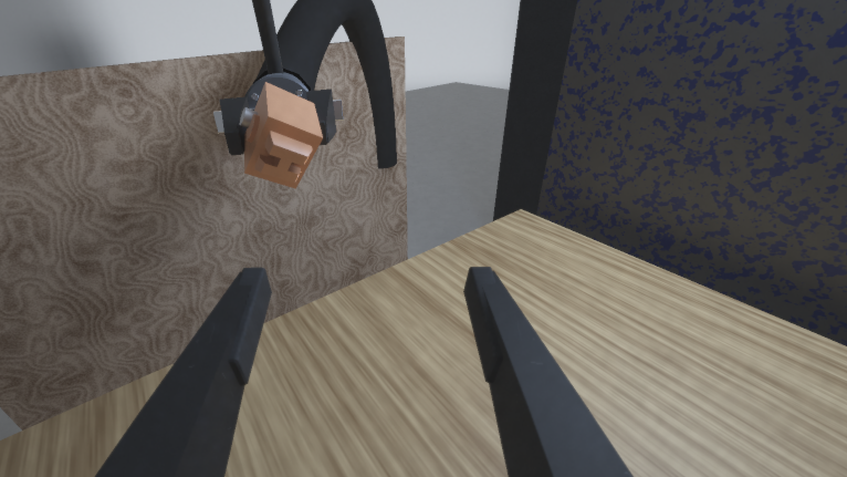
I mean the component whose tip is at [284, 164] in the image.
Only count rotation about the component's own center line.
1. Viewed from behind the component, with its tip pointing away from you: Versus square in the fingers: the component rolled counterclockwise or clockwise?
counterclockwise

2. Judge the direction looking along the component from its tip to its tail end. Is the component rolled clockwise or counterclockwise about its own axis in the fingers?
clockwise

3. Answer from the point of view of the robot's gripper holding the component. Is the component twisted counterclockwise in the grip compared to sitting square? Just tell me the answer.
yes

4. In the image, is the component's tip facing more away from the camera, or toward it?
toward

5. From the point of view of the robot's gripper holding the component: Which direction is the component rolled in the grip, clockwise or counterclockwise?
counterclockwise
